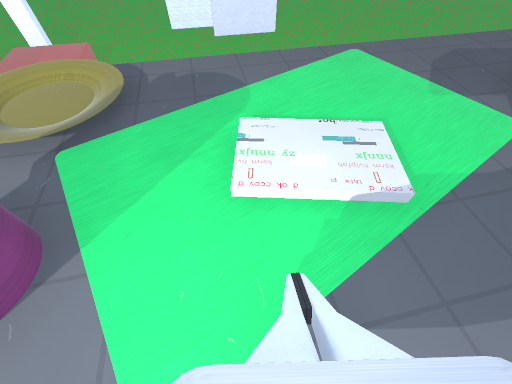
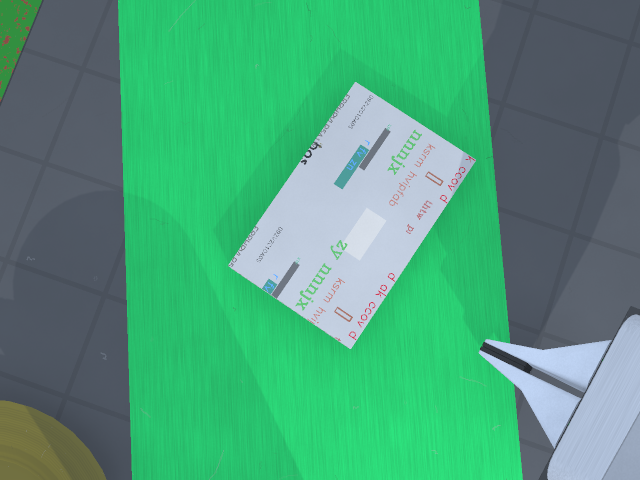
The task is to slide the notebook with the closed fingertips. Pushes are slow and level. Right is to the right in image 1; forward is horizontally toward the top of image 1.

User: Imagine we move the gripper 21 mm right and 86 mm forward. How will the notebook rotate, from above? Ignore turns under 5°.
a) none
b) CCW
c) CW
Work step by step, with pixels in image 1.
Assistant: The push goes from (294, 279) to (311, 166).
In image 1, it goes mostly up.
The center of mass is at (314, 155).
The push's line passes through the center of mass.
Pushing up, through the center of mass, slides it with almost no turn.
Answer: a
